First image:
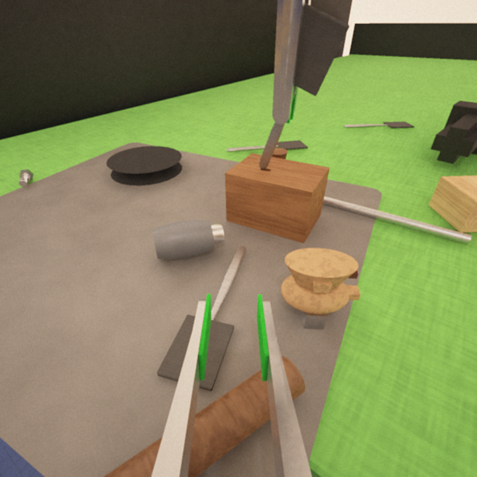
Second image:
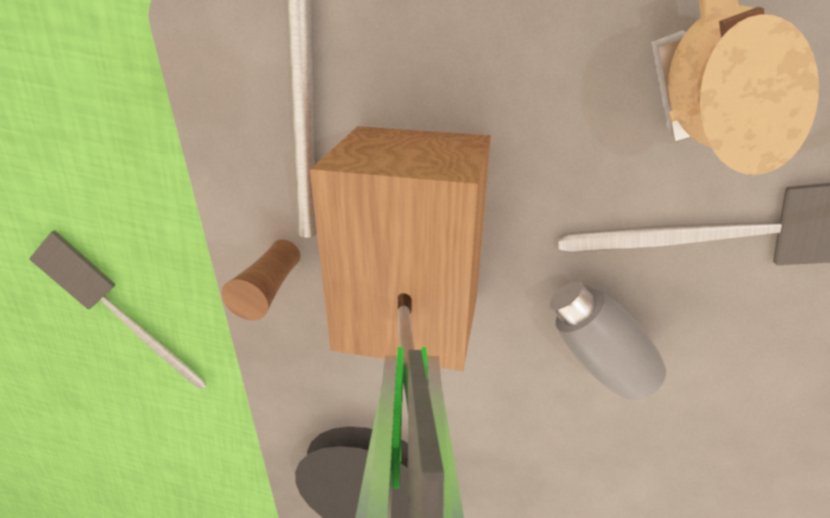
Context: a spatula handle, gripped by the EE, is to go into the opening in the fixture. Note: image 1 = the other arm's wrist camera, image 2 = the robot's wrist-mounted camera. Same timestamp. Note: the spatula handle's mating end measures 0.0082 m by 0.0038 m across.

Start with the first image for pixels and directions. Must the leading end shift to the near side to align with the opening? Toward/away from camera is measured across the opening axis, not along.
yes
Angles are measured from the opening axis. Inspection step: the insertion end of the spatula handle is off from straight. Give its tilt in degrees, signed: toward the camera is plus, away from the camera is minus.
-22°
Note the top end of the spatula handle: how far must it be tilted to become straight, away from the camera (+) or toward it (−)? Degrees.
22°
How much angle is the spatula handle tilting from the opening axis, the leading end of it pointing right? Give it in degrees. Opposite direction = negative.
-14
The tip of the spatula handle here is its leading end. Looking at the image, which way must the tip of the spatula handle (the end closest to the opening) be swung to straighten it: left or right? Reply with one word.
right
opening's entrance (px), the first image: x=265, y=169
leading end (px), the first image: x=262, y=167
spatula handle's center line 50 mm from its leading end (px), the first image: x=281, y=118
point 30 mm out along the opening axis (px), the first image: x=267, y=133
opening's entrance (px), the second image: x=404, y=304
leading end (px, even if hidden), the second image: x=403, y=314
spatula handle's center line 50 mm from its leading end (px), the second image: x=409, y=371
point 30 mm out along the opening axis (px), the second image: x=381, y=364
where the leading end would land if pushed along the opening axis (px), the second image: x=404, y=312
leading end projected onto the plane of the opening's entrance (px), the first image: x=261, y=168
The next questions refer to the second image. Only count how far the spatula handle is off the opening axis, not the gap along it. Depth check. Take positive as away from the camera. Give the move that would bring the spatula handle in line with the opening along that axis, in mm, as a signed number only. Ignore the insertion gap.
-3.5
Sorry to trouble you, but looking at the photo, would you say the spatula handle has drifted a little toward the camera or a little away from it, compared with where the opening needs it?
away
